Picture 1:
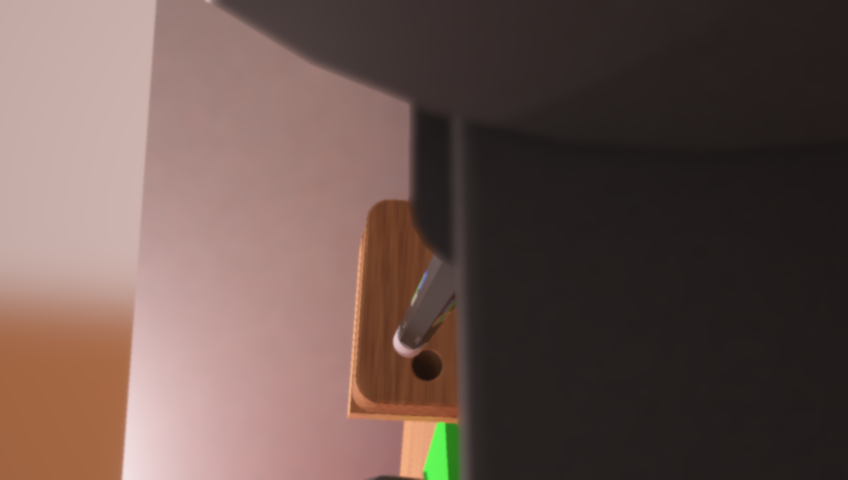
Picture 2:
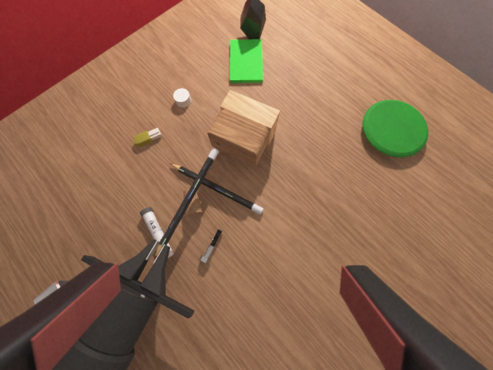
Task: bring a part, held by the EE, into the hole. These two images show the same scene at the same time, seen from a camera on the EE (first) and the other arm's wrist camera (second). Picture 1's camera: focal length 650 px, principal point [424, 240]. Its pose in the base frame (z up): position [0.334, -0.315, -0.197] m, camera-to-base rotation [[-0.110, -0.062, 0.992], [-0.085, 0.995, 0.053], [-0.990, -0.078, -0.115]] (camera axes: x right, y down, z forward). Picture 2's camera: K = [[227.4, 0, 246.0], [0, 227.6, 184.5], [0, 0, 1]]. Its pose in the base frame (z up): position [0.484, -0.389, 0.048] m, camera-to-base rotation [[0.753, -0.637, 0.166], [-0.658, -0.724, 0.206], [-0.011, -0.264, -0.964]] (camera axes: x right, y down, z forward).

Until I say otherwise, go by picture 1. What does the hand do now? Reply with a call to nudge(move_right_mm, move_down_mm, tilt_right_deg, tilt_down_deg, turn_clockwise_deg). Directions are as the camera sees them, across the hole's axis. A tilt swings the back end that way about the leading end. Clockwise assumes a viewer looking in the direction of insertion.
nudge(7.5, 5.1, 0, 0, 0)
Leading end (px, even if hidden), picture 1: [408, 342]
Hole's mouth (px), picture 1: [427, 365]
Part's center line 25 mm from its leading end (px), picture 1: [418, 326]
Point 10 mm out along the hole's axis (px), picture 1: [432, 360]
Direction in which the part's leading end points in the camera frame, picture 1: [-0.13, 0.33, 0.93]
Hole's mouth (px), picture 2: [217, 143]
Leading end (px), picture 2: [216, 149]
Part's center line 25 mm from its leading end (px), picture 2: [206, 166]
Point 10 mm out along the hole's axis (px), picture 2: [213, 150]
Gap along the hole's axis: 11 mm
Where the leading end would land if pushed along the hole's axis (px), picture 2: [220, 142]
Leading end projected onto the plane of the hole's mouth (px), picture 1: [404, 348]
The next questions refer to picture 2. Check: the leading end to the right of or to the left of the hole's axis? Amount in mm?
2 mm right
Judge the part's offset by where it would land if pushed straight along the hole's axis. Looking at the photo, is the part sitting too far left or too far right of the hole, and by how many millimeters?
Too far right, 2 mm
